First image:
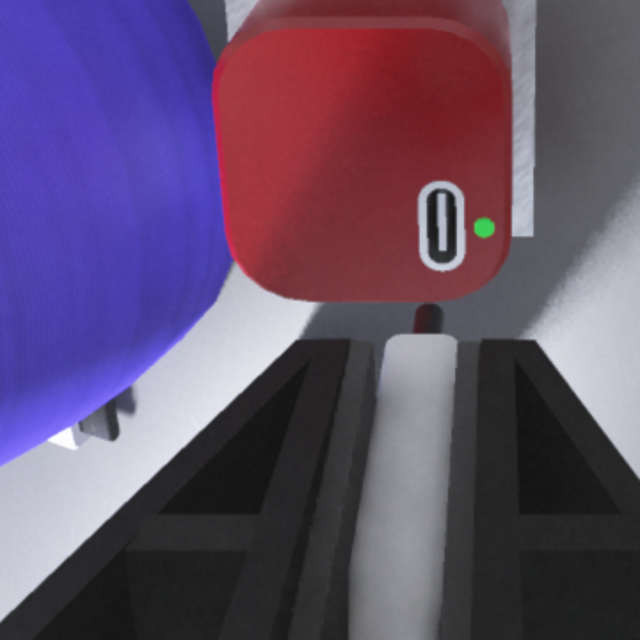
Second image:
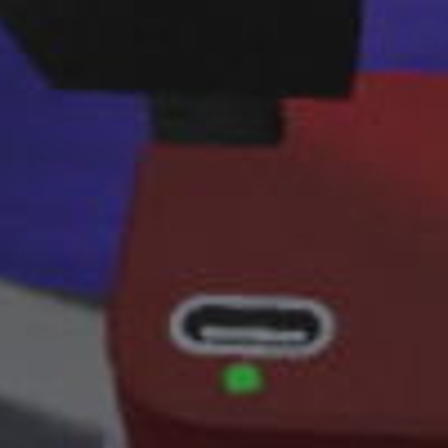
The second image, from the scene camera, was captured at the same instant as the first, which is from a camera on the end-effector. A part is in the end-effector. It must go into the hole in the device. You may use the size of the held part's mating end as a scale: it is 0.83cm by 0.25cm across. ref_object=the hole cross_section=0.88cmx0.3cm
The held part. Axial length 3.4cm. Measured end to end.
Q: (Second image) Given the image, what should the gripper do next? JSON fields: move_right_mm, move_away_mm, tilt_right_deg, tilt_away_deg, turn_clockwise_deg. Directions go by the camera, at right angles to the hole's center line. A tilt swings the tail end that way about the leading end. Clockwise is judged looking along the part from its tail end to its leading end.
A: {"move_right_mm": 0.0, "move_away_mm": 0.0, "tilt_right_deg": 0, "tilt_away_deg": 0, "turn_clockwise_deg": 0}

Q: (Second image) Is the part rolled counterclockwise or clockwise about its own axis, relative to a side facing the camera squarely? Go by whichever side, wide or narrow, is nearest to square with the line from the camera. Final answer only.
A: clockwise
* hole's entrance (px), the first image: [441, 226]
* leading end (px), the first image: [430, 343]
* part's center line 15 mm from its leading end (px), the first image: [417, 479]
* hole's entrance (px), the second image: [251, 326]
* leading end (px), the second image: [218, 133]
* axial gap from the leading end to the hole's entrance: 18.6 mm
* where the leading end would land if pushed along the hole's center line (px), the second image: [251, 326]
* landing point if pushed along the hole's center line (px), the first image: [442, 226]
